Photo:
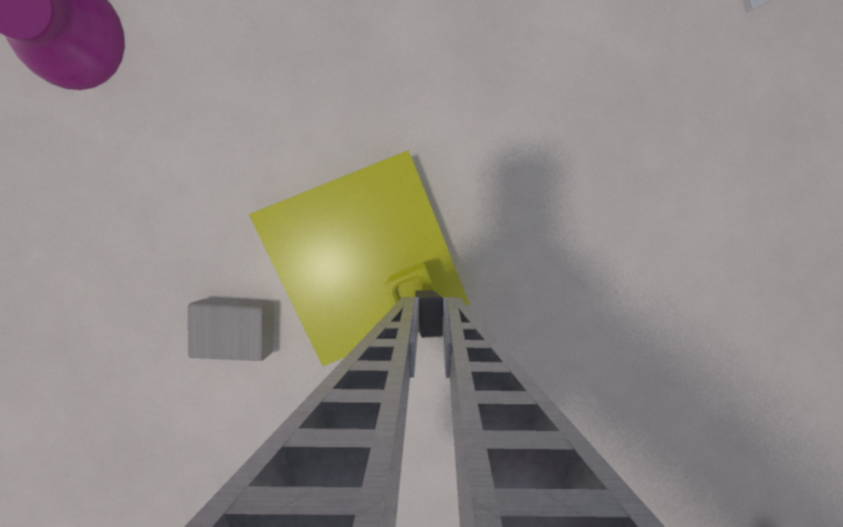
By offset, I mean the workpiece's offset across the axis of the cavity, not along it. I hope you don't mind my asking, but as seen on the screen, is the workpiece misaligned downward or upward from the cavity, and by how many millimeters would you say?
Downward, 1.1 mm
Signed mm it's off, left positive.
-3.7 mm
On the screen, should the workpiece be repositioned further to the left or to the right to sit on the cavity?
It should be repositioned further to the left.
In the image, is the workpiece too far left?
No
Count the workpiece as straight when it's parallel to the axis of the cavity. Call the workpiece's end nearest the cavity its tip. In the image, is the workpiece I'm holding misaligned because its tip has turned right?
No
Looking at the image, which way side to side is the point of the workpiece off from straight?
Left
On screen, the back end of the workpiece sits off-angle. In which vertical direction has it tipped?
Up
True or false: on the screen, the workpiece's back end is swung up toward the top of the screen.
True
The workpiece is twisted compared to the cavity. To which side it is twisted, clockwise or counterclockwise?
Clockwise
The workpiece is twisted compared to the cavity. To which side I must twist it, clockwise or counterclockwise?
Counterclockwise
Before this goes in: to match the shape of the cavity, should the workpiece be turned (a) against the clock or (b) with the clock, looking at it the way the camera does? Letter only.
a
